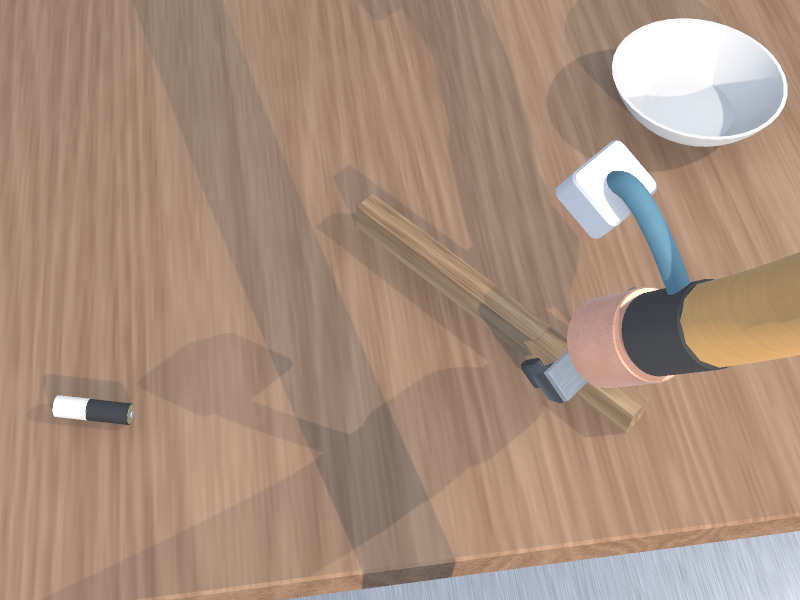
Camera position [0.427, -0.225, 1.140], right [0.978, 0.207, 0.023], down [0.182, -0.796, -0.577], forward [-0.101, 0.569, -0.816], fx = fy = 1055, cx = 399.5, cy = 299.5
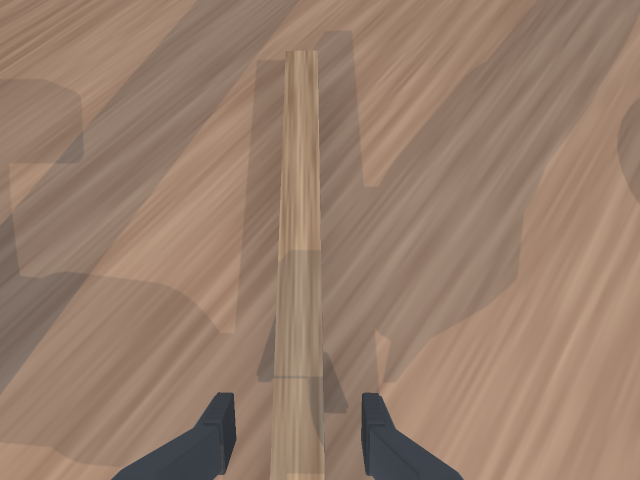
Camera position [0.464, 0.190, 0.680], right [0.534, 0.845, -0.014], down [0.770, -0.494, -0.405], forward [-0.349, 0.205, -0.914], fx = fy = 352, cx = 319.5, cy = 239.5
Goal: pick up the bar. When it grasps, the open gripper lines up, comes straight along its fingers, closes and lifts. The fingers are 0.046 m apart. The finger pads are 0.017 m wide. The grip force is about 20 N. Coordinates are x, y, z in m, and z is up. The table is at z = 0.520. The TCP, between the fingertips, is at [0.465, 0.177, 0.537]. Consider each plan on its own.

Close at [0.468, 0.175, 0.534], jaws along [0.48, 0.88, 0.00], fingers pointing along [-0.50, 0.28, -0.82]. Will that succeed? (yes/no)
yes

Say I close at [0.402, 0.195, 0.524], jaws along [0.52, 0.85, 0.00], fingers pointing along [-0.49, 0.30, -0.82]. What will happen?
A finger hits the bar on the way in.

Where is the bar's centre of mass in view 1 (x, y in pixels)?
[492, 306]

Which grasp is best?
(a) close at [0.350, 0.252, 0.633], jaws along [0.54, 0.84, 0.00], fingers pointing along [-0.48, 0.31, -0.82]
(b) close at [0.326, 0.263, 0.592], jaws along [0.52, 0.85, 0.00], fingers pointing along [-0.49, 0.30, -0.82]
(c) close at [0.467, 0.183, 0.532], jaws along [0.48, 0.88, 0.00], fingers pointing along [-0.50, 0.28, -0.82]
(c)

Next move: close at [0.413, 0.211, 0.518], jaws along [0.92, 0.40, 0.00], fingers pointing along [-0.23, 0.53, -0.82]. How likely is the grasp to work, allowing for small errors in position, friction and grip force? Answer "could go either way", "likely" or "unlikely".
unlikely

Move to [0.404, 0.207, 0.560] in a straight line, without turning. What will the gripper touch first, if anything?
Nothing

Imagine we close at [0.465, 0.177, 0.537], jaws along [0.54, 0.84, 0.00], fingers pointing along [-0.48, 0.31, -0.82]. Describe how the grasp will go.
It's held firmly, and lifts cleanly.

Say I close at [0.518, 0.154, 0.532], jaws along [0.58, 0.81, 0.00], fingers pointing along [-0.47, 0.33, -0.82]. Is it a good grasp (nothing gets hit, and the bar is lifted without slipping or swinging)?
Yes.

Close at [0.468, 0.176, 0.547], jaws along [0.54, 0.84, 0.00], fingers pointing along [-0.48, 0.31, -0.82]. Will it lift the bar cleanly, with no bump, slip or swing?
Yes.

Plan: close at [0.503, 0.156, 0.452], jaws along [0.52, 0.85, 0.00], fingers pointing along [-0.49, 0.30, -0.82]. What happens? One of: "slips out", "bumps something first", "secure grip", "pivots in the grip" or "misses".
bumps something first
